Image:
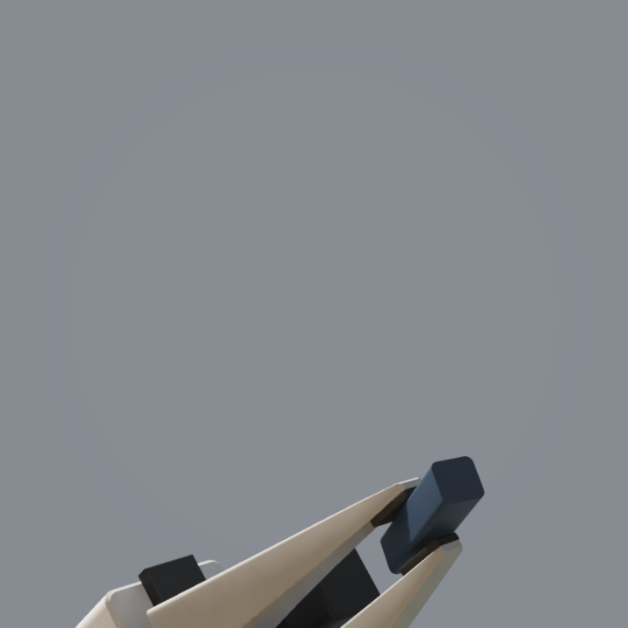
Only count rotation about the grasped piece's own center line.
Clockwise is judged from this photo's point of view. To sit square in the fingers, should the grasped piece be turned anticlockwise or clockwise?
anticlockwise
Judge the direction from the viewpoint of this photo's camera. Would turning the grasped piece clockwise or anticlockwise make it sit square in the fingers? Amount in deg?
13.5 degrees anticlockwise
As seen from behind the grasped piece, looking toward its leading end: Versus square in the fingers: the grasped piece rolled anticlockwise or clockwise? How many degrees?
13.5 degrees anticlockwise
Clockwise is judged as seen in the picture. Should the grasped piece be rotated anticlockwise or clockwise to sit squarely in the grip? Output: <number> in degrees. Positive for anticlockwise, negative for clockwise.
13.5
